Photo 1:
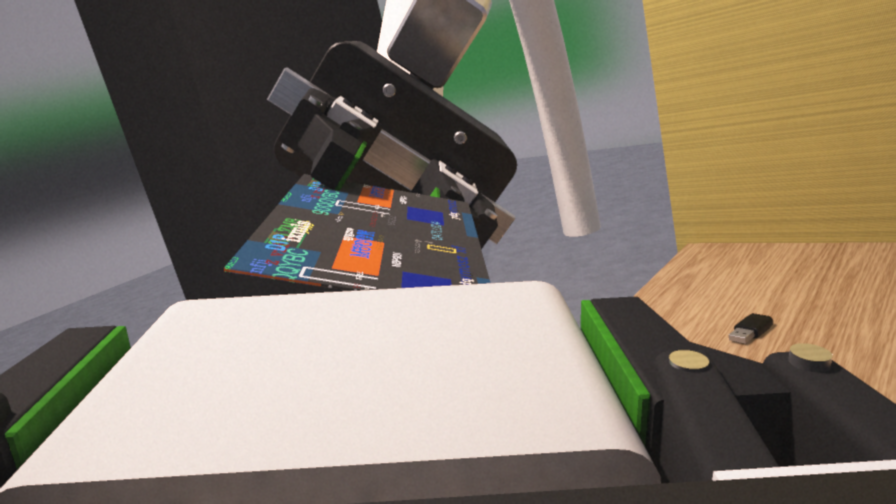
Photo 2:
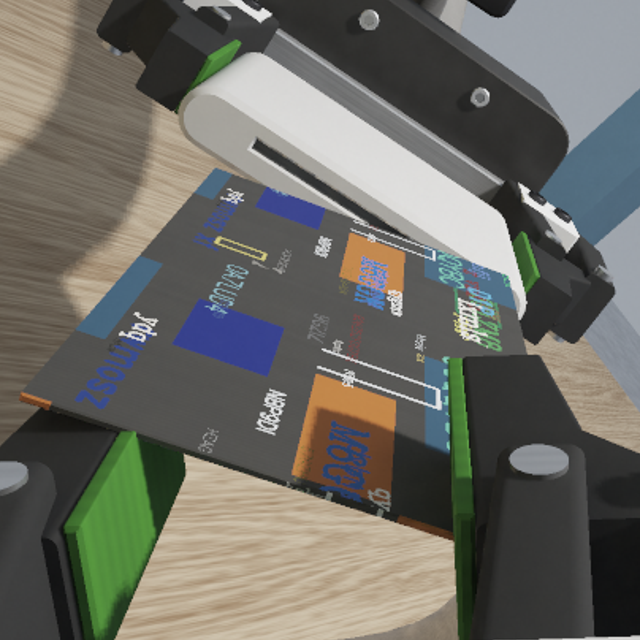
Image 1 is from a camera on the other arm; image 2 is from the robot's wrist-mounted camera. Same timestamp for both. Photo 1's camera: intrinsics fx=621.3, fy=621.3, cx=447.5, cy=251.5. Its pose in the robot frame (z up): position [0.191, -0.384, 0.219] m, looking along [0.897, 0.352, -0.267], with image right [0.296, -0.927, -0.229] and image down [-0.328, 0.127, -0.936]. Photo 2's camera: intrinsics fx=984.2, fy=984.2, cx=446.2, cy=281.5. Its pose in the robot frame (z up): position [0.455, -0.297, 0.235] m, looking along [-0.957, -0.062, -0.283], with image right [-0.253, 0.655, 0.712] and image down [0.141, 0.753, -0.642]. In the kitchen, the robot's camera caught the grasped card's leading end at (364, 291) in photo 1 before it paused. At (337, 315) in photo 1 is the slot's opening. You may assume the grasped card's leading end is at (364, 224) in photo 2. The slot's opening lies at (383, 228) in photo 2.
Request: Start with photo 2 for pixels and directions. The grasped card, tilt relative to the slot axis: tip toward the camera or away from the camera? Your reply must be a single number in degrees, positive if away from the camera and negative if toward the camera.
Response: 0
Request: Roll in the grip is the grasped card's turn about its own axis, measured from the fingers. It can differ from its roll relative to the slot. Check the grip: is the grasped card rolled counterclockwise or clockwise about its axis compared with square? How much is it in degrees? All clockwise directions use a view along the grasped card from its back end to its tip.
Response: Clockwise, 23°
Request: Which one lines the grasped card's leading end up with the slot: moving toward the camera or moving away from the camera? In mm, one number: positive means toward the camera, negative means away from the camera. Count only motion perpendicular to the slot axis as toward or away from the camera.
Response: -2.6
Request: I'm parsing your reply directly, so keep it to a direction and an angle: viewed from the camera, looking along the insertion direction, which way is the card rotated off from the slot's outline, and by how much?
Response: counterclockwise 13°
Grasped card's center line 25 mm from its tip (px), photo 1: (373, 250)
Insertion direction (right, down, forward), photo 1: [0.04, 0.33, -0.94]
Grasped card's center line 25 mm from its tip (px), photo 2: (354, 272)
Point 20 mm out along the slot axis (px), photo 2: (378, 263)
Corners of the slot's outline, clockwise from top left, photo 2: (258, 141), (506, 302), (500, 310), (252, 150)
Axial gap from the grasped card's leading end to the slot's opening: 8.3 mm
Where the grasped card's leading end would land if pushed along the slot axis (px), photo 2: (367, 211)
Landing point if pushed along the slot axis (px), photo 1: (360, 309)
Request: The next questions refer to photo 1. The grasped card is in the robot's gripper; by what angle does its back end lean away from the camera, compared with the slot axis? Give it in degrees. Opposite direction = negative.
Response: 0
